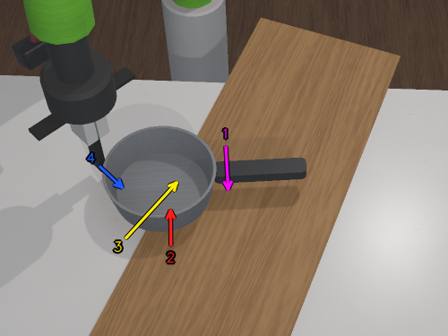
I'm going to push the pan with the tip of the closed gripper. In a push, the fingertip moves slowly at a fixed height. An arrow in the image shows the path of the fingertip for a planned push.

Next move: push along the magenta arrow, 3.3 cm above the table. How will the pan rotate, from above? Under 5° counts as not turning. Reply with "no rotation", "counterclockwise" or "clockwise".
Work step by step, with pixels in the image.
The push goes from [225, 146] to [228, 189].
In the image, it goes mostly down.
The center of mass is at [168, 183]. Projected to the push's height, it's at [167, 174].
The push's line passes right of the center of mass.
Pushing down, right of the center of mass, turns it clockwise.
Answer: clockwise
